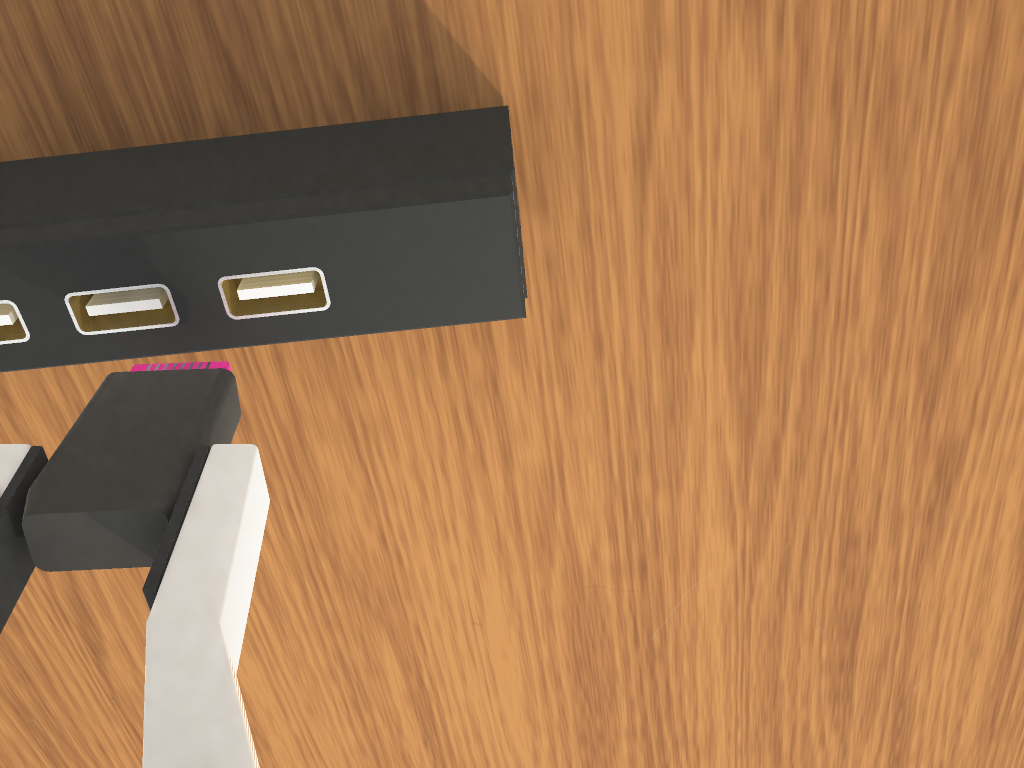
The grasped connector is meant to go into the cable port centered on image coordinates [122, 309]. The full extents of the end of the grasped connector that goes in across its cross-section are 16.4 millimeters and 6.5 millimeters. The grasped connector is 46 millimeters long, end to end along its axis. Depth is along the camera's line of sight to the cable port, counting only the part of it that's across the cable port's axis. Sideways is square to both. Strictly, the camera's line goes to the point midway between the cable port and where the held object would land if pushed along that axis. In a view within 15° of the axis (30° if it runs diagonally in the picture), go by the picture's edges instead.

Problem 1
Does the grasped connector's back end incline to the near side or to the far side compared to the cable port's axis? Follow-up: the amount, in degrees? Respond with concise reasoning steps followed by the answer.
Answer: Leading end at (184, 378)
30 mm back along its center line: (134, 474)
If it were straight, that would be at (130, 492)
The difference has a component of 17.2 px to the near side
At about 5.17 px/mm, that's 17.2 / 5.17 = 3.3 mm
Its back end leans asin(3.3 / 30) = 6° that way, so its leading end points to the far side
Final answer: Near side, 6°

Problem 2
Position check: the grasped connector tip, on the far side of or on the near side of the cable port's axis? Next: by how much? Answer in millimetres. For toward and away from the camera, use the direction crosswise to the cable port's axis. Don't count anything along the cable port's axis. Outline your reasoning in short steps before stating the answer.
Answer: Leading end at (184, 378), cable port at (122, 309)
Gap along the axis ≈ 7.8 mm
Pushed straight in, it lands at (195, 354)
Its miss has a component of 7.6 px to the far side
Scale that way ≈ 4.64 px/mm
Offset = 7.6 / 4.64 = 1.6 mm
Final answer: Far side, 1.6 mm

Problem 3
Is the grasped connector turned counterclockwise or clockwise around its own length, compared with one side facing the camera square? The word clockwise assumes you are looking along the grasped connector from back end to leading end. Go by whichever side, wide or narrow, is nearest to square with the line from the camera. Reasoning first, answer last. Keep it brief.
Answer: Across its leading end, its midline runs from (135, 380) to (232, 377)
Square to the camera, that would run from (138, 357) to (228, 399)
So it's rolled about 32° counterclockwise
Final answer: Counterclockwise

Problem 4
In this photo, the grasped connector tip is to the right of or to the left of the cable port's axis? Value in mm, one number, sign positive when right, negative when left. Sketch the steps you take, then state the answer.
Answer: Leading end at (184, 378), cable port at (122, 309)
Gap along the axis ≈ 7.8 mm
Pushed straight in, it lands at (195, 354)
Its miss has a component of 85.9 px right
Scale that way ≈ 6.0 px/mm
Offset = 85.9 / 6.0 = 14.3 mm
Final answer: +14.3

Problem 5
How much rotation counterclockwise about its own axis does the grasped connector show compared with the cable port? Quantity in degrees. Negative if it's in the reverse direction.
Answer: -6
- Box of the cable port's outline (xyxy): [66, 286, 177, 332]
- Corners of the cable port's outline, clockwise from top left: (66, 296), (164, 286), (177, 322), (81, 332)
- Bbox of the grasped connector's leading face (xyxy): [132, 360, 235, 397]
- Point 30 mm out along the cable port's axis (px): (57, 409)
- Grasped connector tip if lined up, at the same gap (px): (107, 332)
